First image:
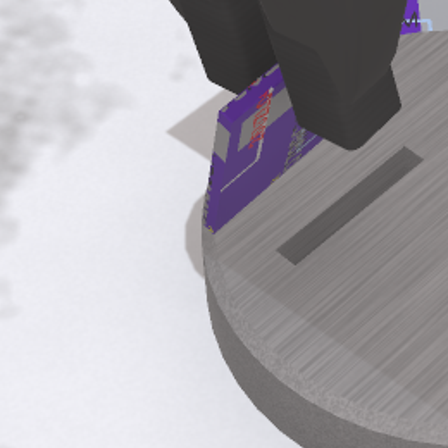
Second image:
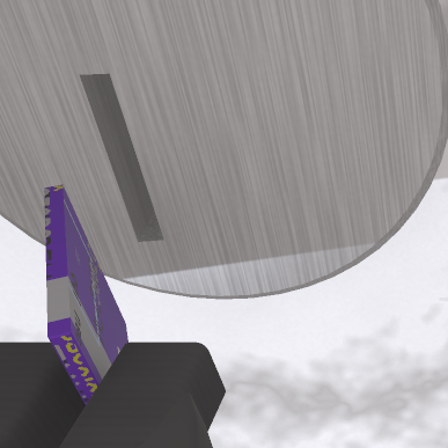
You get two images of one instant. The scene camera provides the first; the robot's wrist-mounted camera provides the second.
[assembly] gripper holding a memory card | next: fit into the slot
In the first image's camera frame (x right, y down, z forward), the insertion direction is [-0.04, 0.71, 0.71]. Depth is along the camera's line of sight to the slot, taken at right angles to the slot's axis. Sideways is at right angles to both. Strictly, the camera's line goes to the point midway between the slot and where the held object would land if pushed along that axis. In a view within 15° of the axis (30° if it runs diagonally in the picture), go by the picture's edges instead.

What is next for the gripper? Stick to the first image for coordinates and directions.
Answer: Tilt the memory card's back end 7° left and 15° away from the camera, pivoting on its leading end. Move the memory card 10.3 mm right and 3.1 mm away from the camera. Then slide it straight in.
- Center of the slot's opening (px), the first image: (351, 203)
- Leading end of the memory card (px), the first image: (274, 172)
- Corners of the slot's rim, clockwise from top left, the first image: (275, 250), (404, 145), (424, 159), (295, 265)
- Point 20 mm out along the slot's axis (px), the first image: (352, 105)
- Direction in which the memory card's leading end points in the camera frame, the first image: [-0.18, 0.50, 0.85]
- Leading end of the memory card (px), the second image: (88, 260)
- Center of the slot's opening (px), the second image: (124, 163)
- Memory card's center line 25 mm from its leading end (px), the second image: (98, 374)
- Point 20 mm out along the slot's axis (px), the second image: (84, 228)
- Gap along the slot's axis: 10.8 mm
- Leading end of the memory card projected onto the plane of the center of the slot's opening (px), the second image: (109, 224)
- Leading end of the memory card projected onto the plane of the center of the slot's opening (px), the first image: (276, 223)
